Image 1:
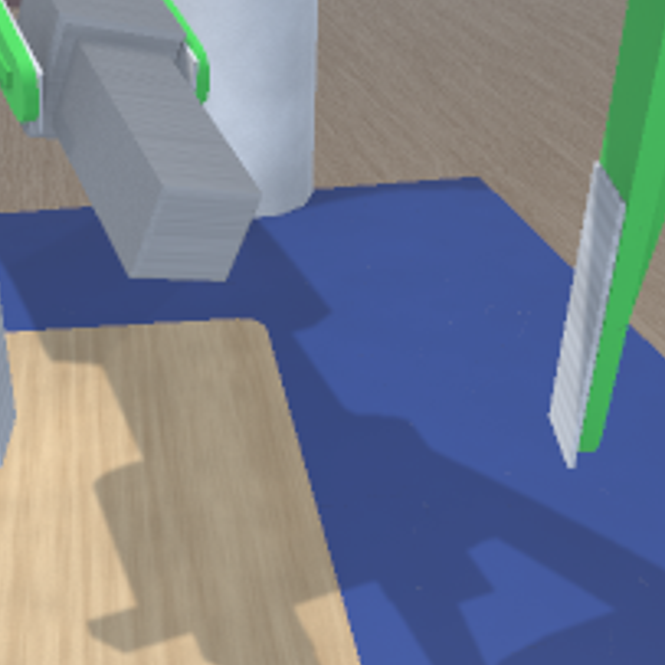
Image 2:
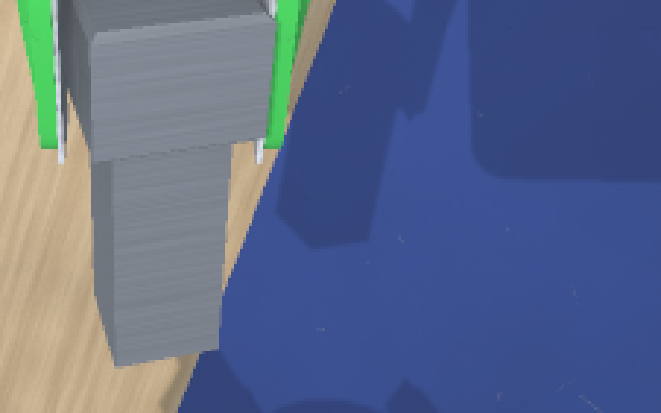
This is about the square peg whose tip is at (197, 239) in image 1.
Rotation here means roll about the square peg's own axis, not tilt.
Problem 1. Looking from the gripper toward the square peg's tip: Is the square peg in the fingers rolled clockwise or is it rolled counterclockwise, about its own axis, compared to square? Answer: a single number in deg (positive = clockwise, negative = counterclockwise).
-13

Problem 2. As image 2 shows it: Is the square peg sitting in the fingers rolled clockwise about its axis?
no

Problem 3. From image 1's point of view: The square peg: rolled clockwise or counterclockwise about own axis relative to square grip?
clockwise
